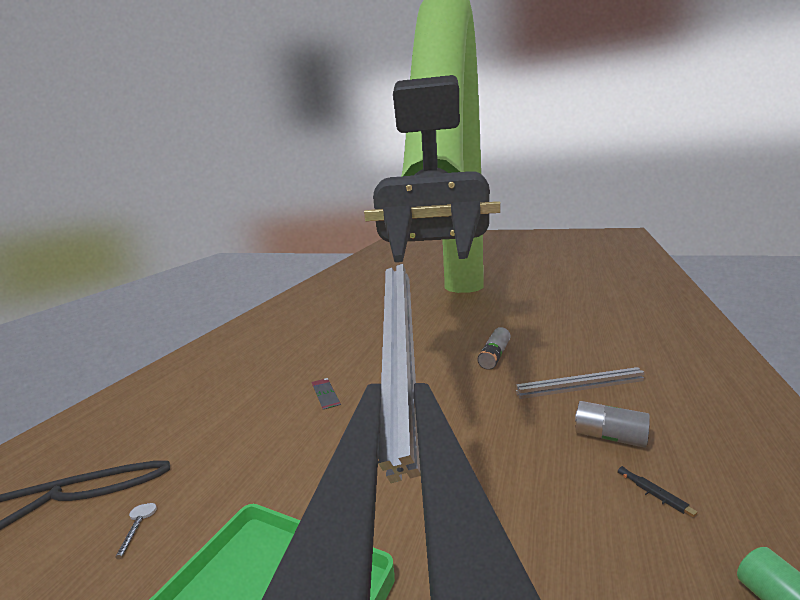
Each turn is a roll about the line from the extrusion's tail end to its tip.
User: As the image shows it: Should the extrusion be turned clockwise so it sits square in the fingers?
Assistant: yes
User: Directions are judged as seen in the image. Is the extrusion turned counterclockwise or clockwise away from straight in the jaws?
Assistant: counterclockwise
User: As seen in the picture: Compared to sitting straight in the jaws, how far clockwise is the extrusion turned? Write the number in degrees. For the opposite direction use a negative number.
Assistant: -21
